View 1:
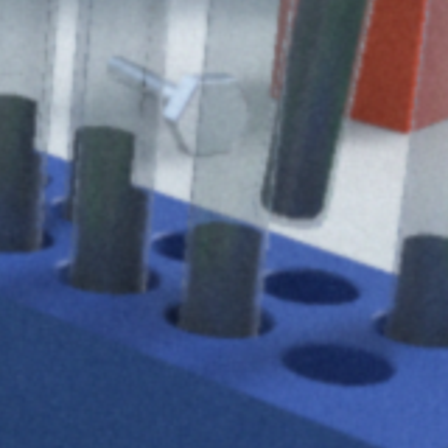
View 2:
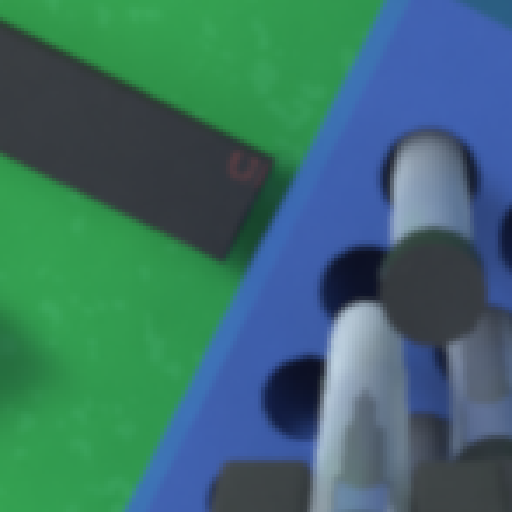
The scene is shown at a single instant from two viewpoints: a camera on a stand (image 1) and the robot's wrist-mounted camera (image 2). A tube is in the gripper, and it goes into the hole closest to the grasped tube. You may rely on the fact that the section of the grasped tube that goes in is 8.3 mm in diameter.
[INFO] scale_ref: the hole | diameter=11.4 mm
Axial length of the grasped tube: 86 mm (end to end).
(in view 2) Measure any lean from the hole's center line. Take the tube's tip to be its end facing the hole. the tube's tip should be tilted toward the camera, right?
yes
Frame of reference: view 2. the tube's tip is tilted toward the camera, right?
no
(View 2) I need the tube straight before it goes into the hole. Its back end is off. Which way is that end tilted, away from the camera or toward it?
Toward the camera.
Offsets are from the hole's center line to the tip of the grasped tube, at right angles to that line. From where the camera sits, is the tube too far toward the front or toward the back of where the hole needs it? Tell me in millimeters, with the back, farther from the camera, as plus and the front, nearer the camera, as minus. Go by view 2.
+3.0 mm
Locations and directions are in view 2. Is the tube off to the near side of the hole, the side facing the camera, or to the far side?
far
